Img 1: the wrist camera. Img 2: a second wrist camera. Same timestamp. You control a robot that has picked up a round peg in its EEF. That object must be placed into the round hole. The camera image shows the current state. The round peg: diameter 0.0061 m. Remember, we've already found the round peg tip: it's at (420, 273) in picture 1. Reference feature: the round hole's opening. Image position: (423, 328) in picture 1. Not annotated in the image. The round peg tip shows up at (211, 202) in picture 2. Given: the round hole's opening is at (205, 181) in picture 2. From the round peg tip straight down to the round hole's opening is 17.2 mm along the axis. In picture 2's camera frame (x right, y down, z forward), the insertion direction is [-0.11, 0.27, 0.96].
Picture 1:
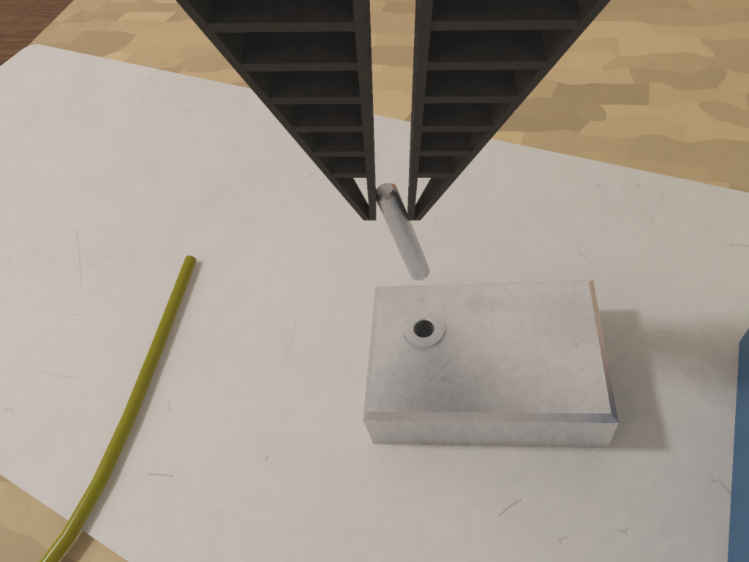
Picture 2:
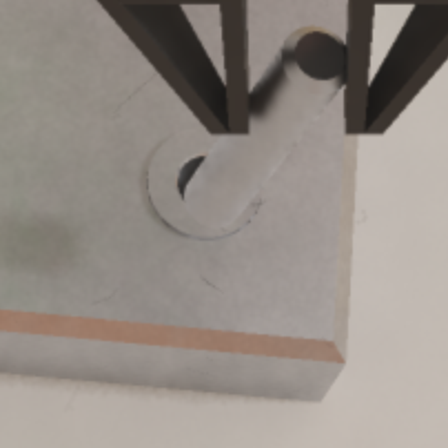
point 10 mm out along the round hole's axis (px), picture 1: (420, 310)
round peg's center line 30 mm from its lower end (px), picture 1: (392, 207)
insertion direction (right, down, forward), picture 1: [0.16, 0.58, 0.80]
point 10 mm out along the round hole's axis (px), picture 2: (214, 149)
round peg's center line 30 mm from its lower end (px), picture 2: (295, 88)
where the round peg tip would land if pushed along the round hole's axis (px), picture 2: (197, 254)
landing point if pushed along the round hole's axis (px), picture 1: (425, 305)
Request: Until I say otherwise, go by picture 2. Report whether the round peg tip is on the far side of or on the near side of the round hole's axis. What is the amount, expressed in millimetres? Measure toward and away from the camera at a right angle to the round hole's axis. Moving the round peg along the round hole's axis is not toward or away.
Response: near side, 8.6 mm
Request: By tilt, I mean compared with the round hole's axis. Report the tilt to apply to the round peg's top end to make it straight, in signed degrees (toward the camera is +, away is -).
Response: +2.1°
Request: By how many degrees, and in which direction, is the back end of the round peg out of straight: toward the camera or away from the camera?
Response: 2.1°, away from the camera
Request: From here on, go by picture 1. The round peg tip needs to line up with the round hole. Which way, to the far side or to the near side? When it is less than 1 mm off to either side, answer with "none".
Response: near side
